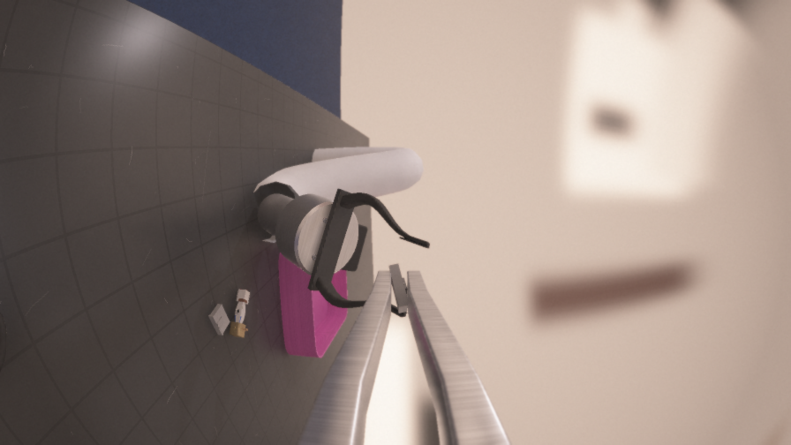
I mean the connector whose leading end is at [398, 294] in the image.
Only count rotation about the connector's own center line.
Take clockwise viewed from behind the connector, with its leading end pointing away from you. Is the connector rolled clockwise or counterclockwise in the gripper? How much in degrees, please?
Counterclockwise, 13 degrees
